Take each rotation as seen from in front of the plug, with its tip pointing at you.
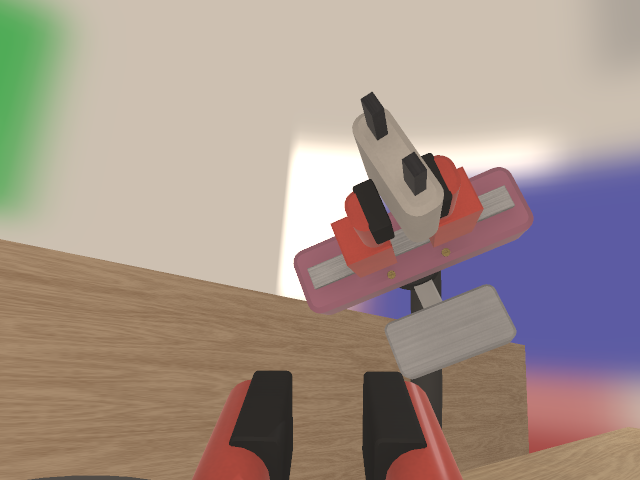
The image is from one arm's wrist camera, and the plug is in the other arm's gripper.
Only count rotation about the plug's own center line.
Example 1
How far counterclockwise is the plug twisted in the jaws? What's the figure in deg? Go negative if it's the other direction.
9
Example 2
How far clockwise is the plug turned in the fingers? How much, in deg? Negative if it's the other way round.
-9
